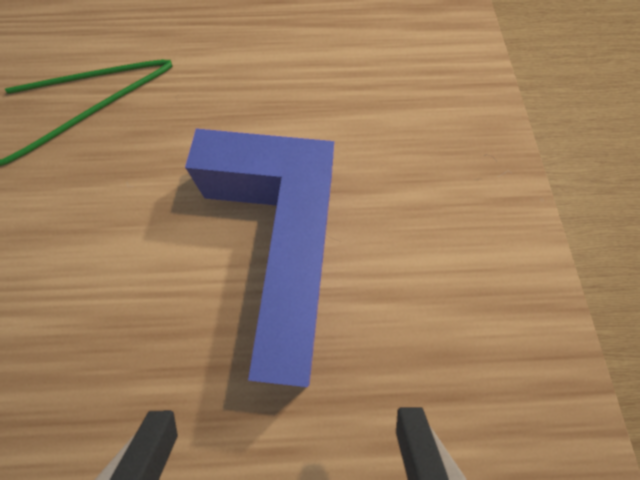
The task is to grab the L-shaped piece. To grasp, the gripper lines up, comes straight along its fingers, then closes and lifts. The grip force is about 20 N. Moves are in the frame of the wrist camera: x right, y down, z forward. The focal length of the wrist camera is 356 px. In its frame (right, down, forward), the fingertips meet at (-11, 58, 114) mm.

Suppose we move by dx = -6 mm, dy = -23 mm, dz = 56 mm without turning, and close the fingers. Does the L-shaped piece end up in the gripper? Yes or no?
Yes
